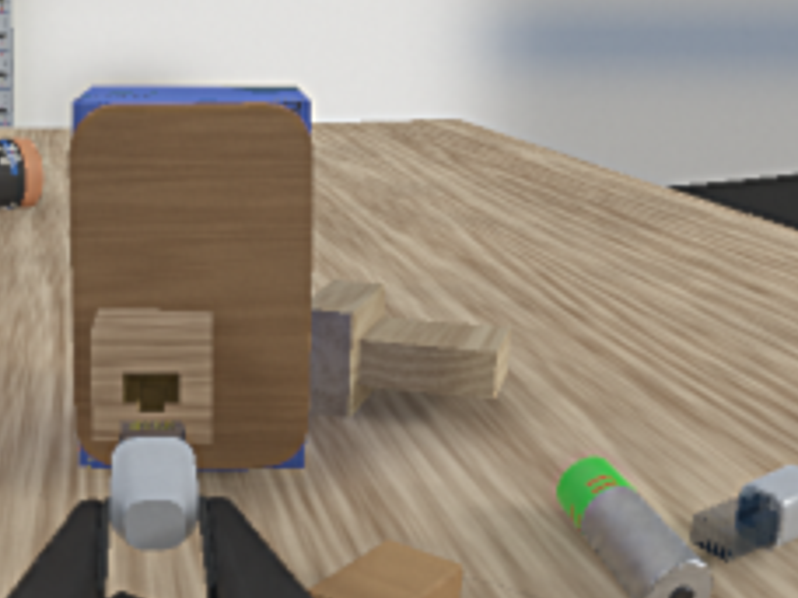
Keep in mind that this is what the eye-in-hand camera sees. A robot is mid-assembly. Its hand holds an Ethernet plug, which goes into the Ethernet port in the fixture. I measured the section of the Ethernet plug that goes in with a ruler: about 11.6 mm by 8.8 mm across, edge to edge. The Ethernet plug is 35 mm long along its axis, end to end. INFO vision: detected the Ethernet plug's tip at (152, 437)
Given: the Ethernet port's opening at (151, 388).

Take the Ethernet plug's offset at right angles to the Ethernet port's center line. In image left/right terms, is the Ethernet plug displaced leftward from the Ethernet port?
No
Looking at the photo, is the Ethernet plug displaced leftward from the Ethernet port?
No
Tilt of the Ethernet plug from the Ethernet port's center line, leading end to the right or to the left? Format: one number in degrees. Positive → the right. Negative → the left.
-4
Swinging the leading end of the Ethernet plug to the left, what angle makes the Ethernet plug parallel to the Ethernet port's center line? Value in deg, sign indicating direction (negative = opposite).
-4
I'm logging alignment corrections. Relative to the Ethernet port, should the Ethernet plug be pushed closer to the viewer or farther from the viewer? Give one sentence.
It should be pushed farther from the viewer.
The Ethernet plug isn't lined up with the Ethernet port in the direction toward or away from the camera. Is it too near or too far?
Too near
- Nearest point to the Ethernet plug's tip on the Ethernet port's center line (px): (142, 449)
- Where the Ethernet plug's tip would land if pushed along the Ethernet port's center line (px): (160, 377)
